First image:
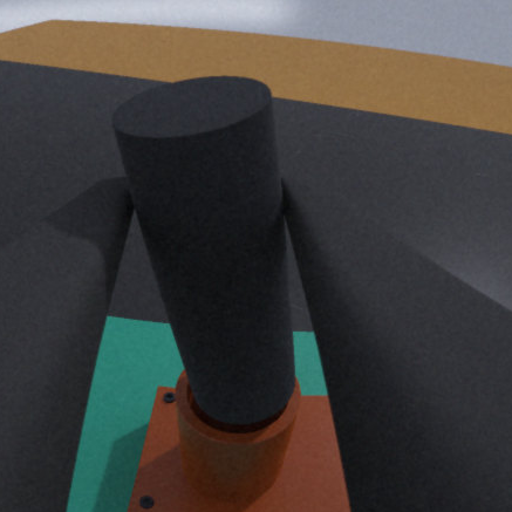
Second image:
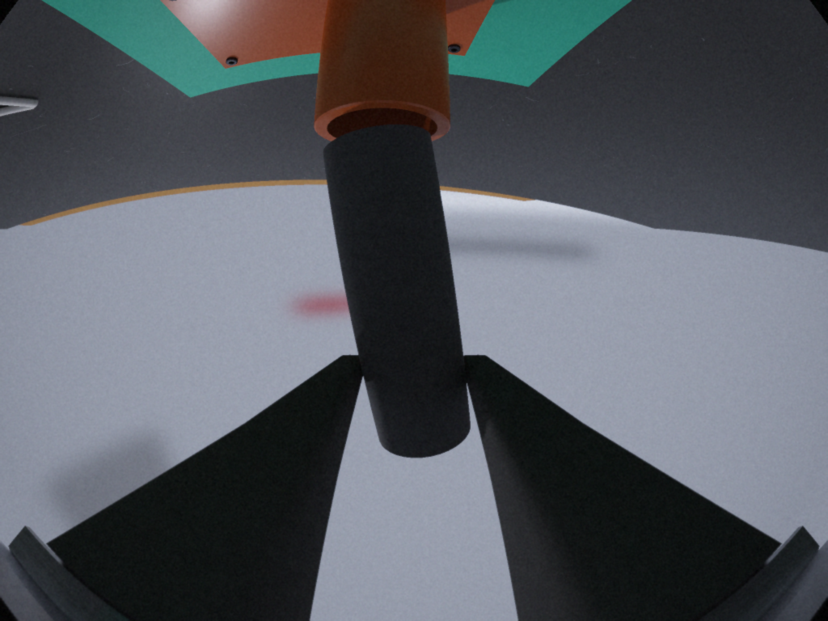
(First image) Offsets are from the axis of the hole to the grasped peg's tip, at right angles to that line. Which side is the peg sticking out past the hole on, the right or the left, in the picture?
right

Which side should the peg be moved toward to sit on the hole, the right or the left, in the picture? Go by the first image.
left

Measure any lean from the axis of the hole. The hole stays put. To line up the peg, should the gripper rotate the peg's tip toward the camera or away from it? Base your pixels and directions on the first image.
Rotate the tip 2° toward the camera.

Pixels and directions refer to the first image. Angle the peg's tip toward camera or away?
toward

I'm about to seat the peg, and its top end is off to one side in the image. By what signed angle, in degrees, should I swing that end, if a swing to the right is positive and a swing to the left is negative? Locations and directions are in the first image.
9°

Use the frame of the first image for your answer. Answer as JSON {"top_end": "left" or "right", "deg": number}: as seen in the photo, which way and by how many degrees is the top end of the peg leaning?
{"top_end": "left", "deg": 9}
